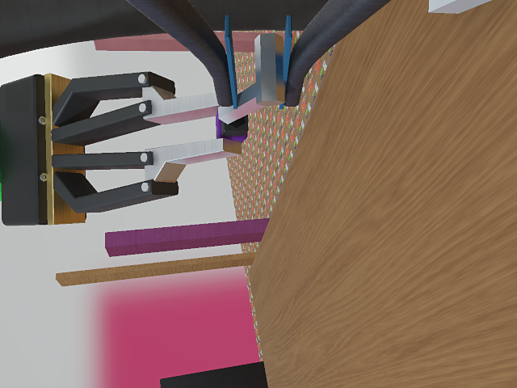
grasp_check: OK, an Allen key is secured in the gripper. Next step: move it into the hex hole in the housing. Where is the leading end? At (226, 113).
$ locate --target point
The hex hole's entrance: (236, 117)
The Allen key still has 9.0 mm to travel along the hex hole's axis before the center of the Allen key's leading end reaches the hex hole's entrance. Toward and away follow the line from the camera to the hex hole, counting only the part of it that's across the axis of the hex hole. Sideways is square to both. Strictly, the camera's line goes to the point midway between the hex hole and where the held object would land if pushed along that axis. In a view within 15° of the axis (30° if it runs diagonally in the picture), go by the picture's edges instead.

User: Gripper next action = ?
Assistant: Swing the Allen key's rear end 12° left, pivoting on its leading end. Move the Allen key 0.42 cm right and 0.29 cm away from the camera. Then slide it straight in.
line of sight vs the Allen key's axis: 20°
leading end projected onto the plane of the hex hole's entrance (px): (224, 118)
